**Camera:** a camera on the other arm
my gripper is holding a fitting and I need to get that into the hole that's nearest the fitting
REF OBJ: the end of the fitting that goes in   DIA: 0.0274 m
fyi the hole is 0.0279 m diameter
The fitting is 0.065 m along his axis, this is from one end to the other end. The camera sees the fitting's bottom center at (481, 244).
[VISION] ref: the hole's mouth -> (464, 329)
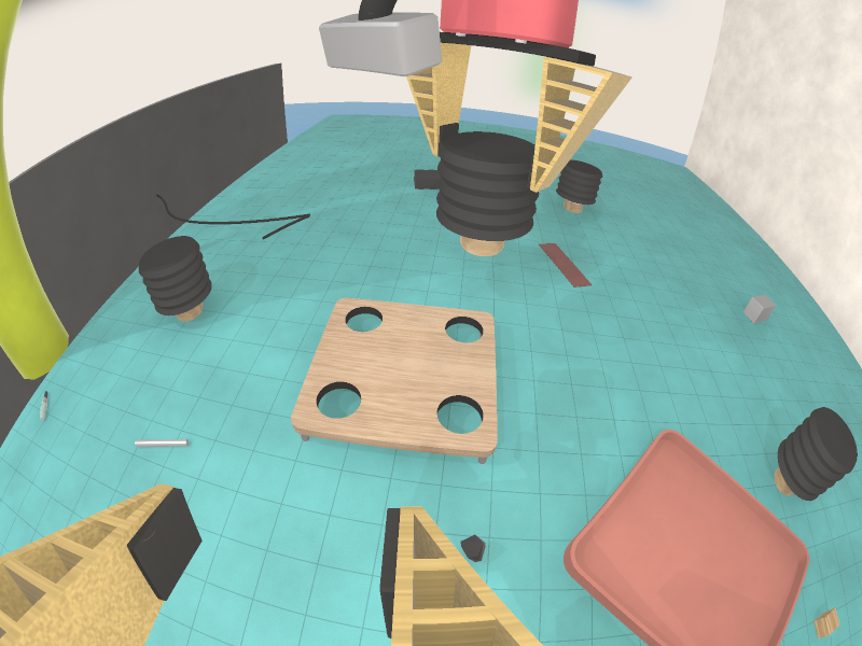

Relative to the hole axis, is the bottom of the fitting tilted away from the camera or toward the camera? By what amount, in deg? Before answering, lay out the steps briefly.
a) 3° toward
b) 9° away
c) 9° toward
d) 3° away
Bottom at (481, 244)
50 mm back along its center line: (489, 170)
If it were straight, that would be at (492, 169)
The difference has a component of 1.3 px toward the camera
At about 0.57 px/mm, that's 1.3 / 0.57 = 2.3 mm
Its top leans asin(2.3 / 50) = 3° that way, so its bottom points away from the camera
=> d
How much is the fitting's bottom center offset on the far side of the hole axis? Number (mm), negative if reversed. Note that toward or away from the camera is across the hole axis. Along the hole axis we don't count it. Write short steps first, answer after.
Bottom at (481, 244), hole at (464, 329)
Gap along the axis ≈ 69.2 mm
Pushed straight in, it lands at (468, 325)
Its miss has a component of 3.9 px away from the camera
Scale that way ≈ 0.93 px/mm
Offset = 3.9 / 0.93 = 4.2 mm
=> 4.2
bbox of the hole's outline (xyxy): [445, 316, 483, 342]
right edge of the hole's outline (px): (483, 332)
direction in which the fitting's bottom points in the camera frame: [-0.02, 0.70, 0.71]
